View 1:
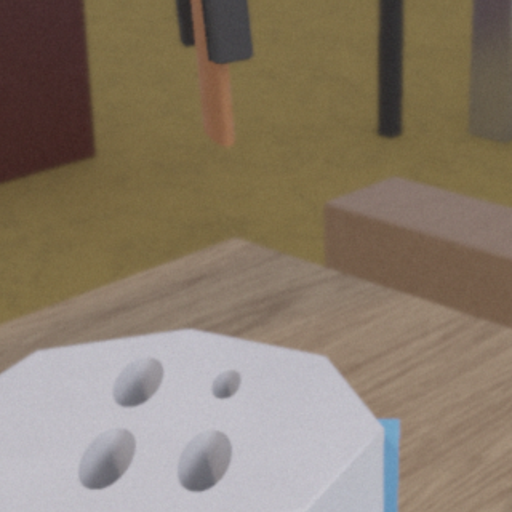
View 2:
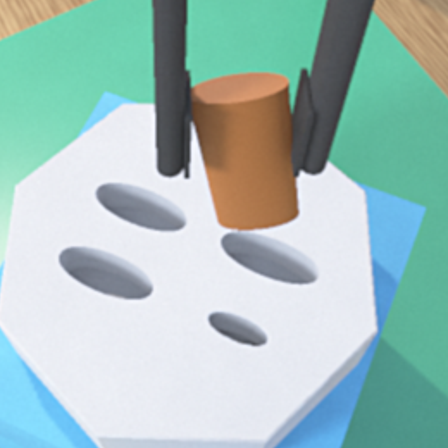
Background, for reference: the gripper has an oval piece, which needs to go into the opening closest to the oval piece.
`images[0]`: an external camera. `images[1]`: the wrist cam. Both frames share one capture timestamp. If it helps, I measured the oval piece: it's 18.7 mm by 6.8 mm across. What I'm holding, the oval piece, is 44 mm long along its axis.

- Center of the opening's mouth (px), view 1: [226, 383]
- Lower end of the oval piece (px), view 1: [218, 132]
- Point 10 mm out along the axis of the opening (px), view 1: [225, 353]
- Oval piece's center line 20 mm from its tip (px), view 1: [212, 67]
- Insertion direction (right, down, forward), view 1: [-0.01, 0.91, 0.42]
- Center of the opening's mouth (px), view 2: [238, 328]
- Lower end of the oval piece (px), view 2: [258, 217]
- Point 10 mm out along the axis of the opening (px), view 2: [239, 317]
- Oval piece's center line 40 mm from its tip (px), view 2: [239, 102]
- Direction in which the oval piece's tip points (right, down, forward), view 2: [0.19, 0.53, 0.83]
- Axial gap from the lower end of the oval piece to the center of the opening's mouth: 78.7 mm
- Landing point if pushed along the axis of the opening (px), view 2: [241, 331]
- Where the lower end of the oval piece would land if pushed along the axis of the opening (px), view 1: [228, 381]

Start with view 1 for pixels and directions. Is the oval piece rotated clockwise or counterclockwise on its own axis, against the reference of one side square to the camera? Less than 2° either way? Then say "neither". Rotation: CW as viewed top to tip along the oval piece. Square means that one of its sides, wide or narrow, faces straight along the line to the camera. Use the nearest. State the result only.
Counterclockwise

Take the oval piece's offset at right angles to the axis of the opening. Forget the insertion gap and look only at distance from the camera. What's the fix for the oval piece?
Move it toward the camera.

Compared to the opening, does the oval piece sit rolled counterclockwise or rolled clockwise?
Counterclockwise

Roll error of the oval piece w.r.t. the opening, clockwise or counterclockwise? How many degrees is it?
Counterclockwise, 25.9°

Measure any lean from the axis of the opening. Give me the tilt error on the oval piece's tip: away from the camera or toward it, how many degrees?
Away from the camera, 9.7°

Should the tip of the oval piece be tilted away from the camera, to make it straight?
No

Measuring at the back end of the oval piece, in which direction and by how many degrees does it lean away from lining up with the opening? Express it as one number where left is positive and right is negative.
+2.6°

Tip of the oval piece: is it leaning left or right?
Right.

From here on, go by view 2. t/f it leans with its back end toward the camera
false

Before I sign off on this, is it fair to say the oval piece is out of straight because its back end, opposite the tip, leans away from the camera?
Yes
